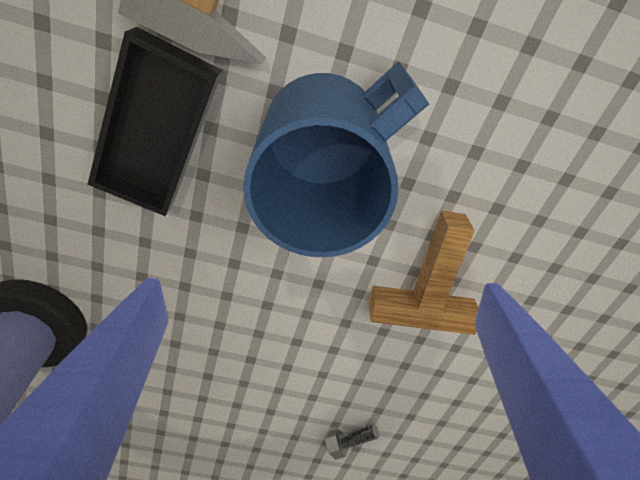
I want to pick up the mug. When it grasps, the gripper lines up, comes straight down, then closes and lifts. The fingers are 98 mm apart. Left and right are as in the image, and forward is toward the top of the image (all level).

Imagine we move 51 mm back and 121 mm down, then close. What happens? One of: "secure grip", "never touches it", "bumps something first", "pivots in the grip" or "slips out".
slips out

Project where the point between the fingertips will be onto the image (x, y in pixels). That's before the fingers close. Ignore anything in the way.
(323, 233)

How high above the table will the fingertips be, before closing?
69 mm

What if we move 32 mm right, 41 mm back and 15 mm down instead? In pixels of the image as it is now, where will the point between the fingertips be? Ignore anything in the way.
(404, 356)

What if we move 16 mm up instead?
(321, 339)

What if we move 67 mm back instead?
(321, 431)

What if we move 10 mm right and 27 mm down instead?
(349, 251)

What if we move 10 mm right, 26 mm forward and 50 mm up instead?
(375, 372)

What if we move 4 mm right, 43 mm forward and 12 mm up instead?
(339, 193)

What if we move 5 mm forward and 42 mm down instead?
(322, 219)

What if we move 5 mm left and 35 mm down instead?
(308, 239)
